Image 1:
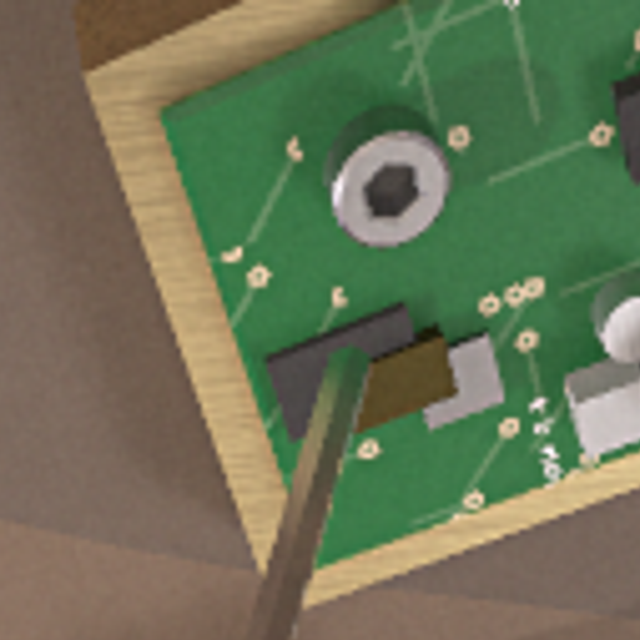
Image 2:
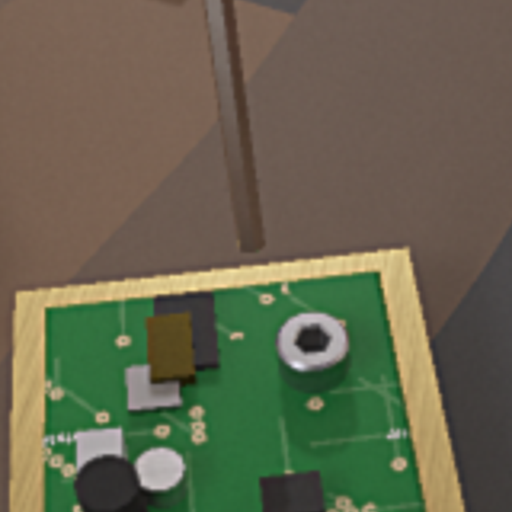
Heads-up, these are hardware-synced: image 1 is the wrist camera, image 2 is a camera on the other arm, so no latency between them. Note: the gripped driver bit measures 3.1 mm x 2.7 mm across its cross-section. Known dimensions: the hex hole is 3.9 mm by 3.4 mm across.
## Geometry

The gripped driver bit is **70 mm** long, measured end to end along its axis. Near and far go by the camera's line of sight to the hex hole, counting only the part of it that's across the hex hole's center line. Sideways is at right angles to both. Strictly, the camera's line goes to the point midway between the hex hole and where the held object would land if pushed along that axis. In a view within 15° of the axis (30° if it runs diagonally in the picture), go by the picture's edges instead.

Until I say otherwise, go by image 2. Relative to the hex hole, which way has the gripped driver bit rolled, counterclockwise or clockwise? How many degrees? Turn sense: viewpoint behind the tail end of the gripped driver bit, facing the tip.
clockwise, 19°

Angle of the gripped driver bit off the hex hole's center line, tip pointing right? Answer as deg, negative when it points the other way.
2

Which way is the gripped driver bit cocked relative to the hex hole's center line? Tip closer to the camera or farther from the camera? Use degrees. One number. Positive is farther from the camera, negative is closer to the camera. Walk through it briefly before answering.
If it were straight, the gripped driver bit would be seen about 42° from end-on
It's seen about 61° from end-on
Its tail end leans 61 - 42 = 19° farther from the camera, so its tip points closer to the camera
=> -19

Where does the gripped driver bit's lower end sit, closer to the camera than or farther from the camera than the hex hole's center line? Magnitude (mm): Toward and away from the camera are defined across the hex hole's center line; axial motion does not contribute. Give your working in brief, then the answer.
Image 2: tip at [251, 247], hex hole at [312, 338]
Image 1: tip at [350, 362], hex hole at [392, 193]
Let g be the gap along the axis, d the offset away from image 2's camera, and s the offset to the right in image 2
s ≈ -5.5 mm
In image 2 it looks 10.0 mm out along the axis: 0.61 g + 0.79 d + 0.02 s = 10.0
In image 1 it looks -6.1 mm across the axis (right is positive): -0.99 d + 0.1 s = -6.1
Solving: g = 9.3 mm, d = 5.6 mm
=> farther, 5.6 mm
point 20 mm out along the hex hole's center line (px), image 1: [443, 338]
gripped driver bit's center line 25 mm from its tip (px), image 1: [277, 611]
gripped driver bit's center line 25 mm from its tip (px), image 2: [221, 24]
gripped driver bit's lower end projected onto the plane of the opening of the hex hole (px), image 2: [258, 303]
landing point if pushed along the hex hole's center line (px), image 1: [331, 296]

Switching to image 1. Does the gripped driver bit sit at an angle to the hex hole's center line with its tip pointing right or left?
right

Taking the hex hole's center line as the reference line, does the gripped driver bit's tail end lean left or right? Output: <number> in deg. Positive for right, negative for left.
-19
